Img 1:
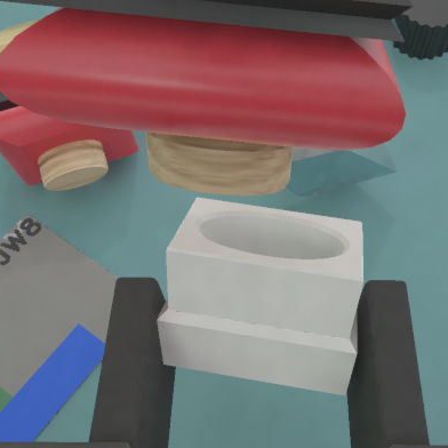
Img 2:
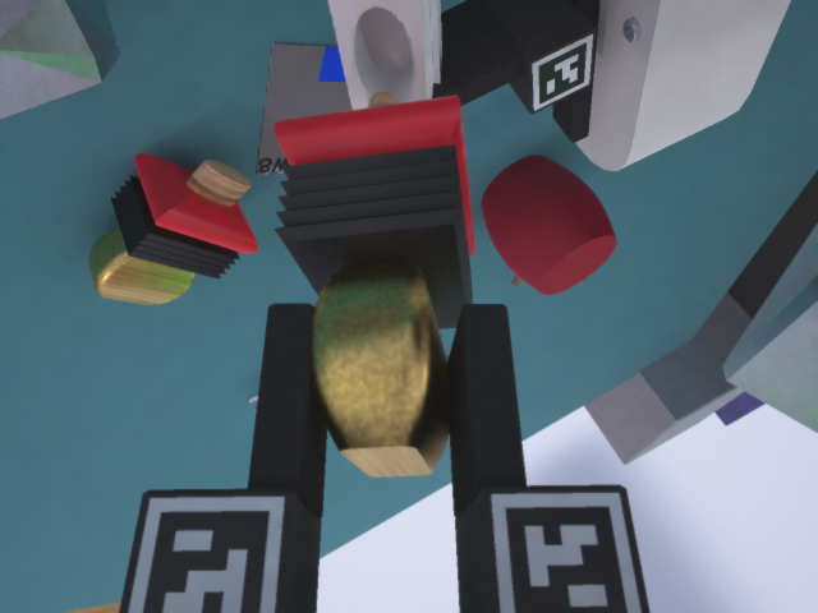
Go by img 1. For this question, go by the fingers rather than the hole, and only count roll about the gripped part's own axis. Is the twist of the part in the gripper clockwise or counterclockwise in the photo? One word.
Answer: counterclockwise

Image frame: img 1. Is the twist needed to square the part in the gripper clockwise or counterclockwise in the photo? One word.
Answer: clockwise

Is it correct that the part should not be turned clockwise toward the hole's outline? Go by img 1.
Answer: No

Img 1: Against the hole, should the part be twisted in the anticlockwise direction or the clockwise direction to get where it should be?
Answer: clockwise

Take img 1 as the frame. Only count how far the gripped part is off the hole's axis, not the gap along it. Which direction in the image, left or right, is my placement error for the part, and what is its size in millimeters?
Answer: Left, 8.4 mm

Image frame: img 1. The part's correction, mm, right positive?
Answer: 8.4 mm

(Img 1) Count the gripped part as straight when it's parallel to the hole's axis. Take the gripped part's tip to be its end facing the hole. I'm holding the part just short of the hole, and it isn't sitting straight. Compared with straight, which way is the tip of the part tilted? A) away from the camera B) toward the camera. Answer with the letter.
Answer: A

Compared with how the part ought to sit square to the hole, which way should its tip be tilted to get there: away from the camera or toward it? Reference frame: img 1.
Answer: Toward it
